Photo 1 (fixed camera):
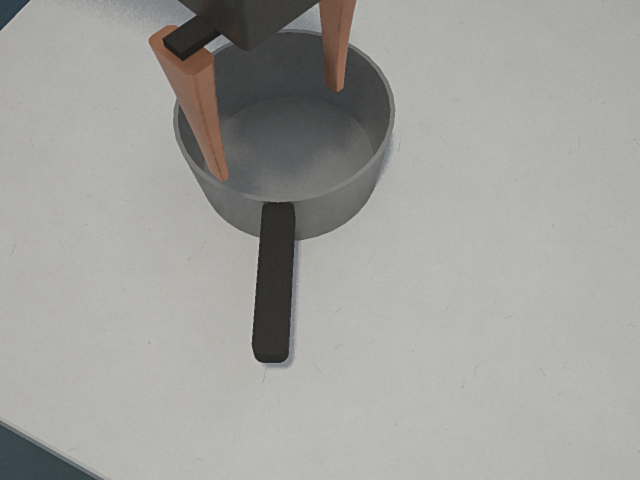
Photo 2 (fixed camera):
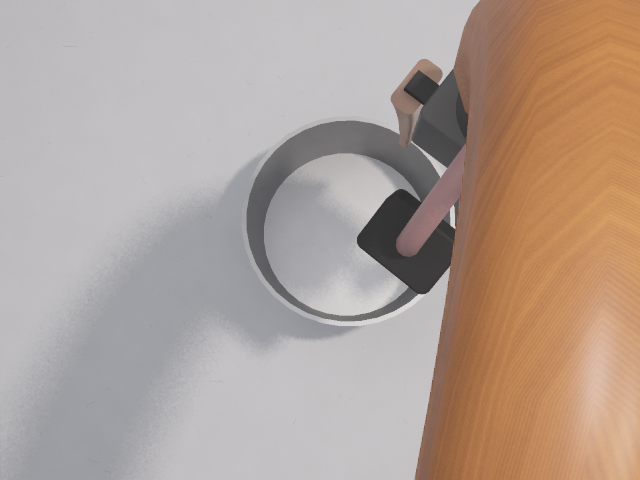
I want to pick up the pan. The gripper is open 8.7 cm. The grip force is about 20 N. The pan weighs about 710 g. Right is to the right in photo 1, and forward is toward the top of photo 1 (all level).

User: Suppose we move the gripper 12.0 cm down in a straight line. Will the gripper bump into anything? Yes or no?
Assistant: No
